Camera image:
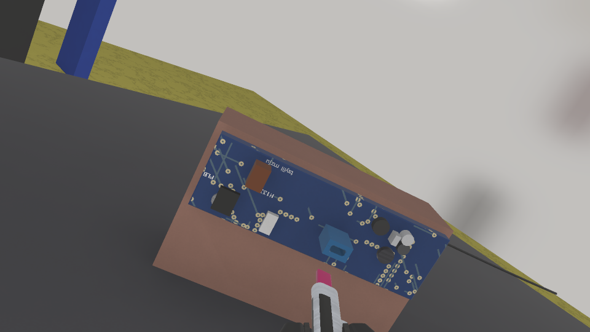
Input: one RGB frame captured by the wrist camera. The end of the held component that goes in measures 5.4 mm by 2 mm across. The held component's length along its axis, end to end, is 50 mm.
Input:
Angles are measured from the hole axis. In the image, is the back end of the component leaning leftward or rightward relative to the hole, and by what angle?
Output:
Leftward, 4°
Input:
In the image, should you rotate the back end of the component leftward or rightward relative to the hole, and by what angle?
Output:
Rightward, 4°
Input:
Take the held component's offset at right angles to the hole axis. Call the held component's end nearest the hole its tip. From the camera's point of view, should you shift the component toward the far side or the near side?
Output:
The near side
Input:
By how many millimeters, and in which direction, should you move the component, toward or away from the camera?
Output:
0.6 mm toward the camera
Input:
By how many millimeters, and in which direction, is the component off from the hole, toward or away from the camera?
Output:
0.6 mm away from the camera
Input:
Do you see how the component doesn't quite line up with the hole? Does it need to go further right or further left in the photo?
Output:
It needs to go further right.
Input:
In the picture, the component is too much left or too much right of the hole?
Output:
Too much left
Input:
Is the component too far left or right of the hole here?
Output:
left
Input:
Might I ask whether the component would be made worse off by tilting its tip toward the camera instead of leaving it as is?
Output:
No
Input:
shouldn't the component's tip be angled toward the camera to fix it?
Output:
yes
